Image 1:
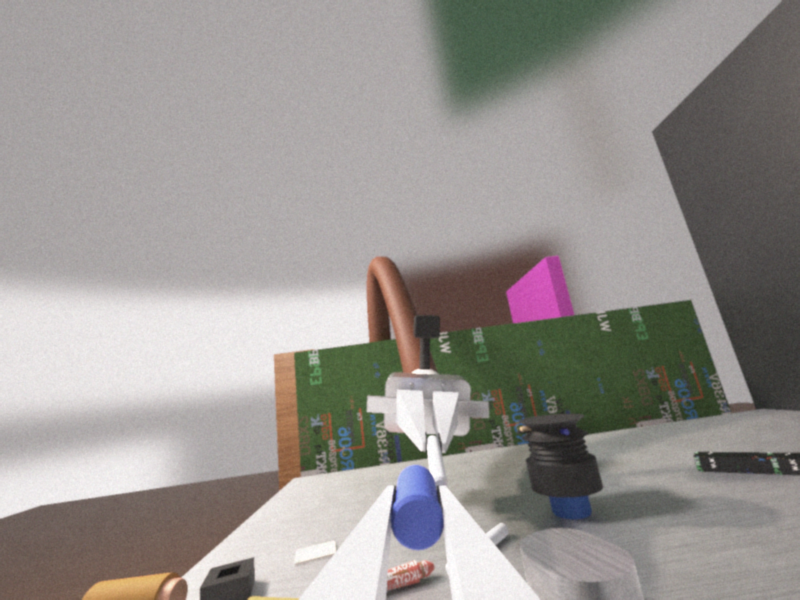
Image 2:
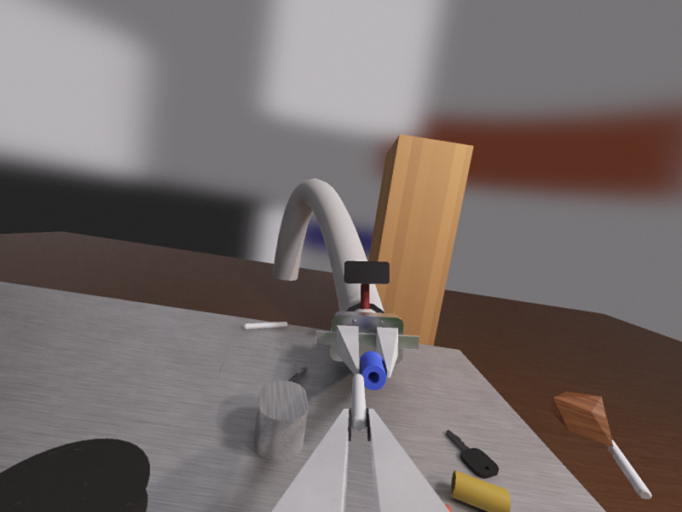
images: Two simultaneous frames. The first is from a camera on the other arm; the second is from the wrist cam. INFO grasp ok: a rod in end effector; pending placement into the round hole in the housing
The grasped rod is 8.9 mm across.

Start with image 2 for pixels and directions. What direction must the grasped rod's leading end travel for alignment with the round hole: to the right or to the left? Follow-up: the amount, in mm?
13 mm right
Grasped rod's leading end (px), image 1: x=439, y=485
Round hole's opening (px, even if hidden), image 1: x=416, y=484
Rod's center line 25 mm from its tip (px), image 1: x=436, y=466
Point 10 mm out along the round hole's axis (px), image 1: x=416, y=475
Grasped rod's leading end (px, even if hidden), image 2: x=358, y=379
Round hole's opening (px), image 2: x=373, y=377
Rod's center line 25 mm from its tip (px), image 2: x=358, y=391
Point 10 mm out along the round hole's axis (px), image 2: x=374, y=382
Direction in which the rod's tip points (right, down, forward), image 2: [0.05, 0.06, 1.00]
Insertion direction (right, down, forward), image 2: [0.05, 0.06, 1.00]
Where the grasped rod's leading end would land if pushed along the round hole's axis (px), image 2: x=358, y=378
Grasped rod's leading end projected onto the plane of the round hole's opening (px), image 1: x=440, y=486
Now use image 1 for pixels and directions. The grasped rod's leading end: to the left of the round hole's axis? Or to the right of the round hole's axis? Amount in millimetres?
12 mm right
